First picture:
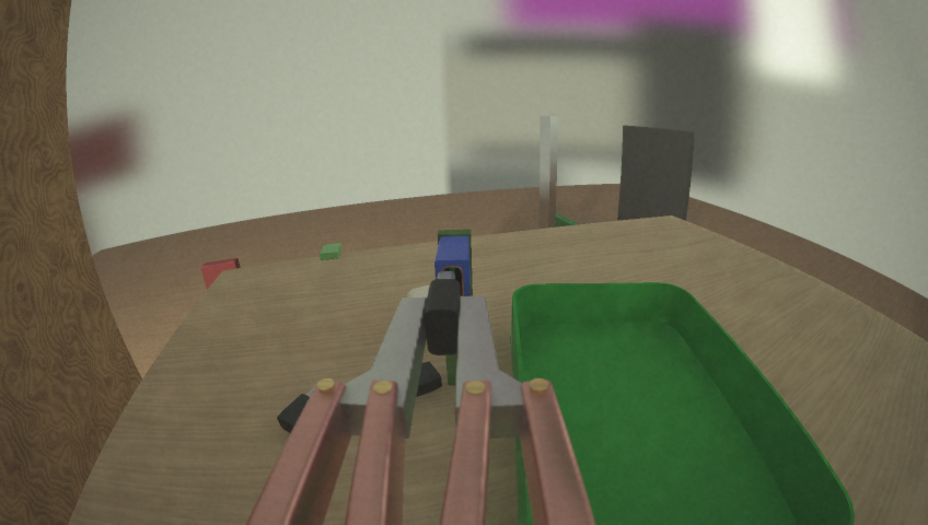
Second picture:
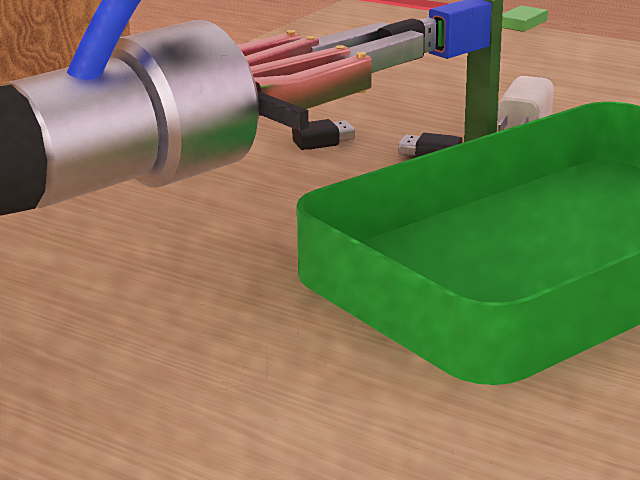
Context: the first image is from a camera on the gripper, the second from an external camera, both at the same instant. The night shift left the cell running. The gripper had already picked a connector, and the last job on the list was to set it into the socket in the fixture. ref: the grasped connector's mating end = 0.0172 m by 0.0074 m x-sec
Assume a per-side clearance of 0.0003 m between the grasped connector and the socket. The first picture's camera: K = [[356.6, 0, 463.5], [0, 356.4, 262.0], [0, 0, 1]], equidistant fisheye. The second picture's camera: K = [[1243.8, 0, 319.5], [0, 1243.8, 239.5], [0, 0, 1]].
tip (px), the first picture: (447, 289)
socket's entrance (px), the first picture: (452, 286)
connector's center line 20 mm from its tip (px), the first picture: (444, 312)
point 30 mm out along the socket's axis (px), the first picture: (449, 322)
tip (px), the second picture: (431, 33)
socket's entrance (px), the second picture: (438, 33)
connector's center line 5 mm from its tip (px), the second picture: (424, 35)
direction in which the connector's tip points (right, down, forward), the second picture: [0.75, -0.30, 0.59]
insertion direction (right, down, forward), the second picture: [0.75, -0.30, 0.59]
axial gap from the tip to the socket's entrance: 3.3 mm
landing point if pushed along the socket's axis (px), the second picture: (435, 32)
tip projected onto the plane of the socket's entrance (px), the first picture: (447, 285)
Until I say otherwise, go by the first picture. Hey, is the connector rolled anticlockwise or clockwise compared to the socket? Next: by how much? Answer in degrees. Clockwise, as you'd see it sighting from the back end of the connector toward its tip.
0.1° anticlockwise
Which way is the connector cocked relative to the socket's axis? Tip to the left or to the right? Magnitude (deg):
0.0°
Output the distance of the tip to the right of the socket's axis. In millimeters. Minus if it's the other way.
-2.3
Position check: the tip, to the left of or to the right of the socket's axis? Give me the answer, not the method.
left
